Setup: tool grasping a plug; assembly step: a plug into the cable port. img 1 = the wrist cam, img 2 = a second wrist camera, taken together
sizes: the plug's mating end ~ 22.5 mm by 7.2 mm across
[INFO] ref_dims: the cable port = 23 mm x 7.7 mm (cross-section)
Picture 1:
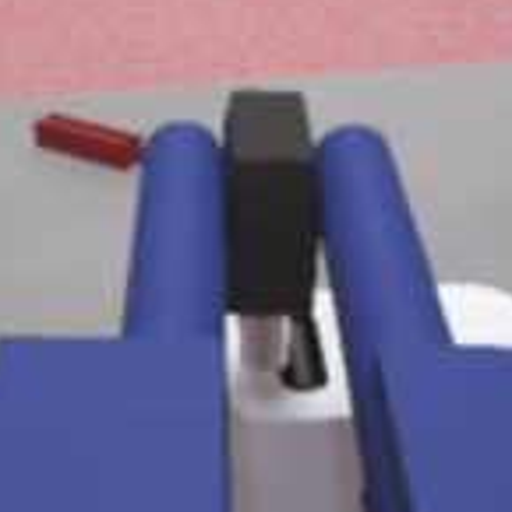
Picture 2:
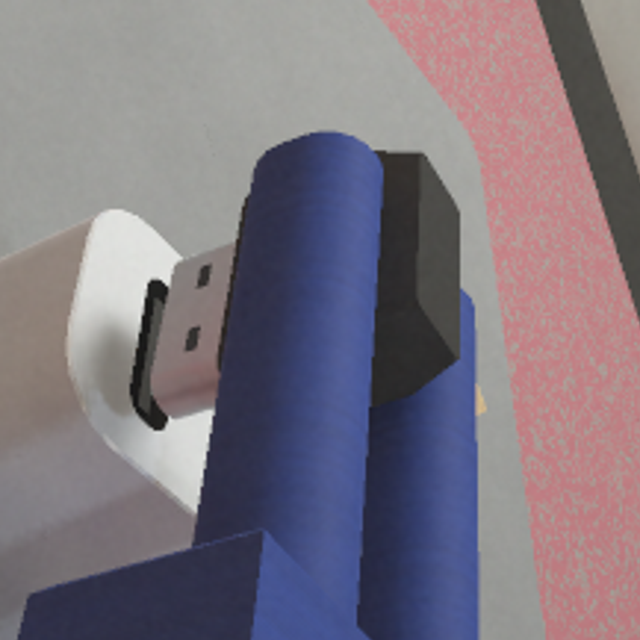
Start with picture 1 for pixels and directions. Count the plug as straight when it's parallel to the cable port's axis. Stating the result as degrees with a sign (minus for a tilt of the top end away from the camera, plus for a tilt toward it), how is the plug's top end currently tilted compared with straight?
+2°

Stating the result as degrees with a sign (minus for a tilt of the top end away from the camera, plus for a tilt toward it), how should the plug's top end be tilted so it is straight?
-2°

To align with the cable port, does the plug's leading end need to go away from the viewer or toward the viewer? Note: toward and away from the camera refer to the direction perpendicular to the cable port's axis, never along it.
Away

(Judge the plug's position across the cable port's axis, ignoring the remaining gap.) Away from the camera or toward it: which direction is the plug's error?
Toward the camera.

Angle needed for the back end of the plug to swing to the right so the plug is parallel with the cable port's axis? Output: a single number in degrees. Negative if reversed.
-4
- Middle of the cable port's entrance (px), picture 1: [299, 350]
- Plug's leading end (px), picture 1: [260, 327]
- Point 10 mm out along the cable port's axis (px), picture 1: [299, 296]
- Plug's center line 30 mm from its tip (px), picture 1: [269, 150]
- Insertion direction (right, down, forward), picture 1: [0.04, 0.93, 0.37]
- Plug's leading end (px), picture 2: [177, 338]
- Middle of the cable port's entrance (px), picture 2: [157, 351]
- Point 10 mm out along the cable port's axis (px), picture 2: [223, 324]
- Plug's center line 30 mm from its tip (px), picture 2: [405, 263]
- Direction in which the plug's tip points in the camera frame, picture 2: [-0.91, 0.31, 0.28]
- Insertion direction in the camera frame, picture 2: [-0.88, 0.37, 0.30]
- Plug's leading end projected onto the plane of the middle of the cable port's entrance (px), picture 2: [118, 362]
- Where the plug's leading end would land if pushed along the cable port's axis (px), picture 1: [262, 375]
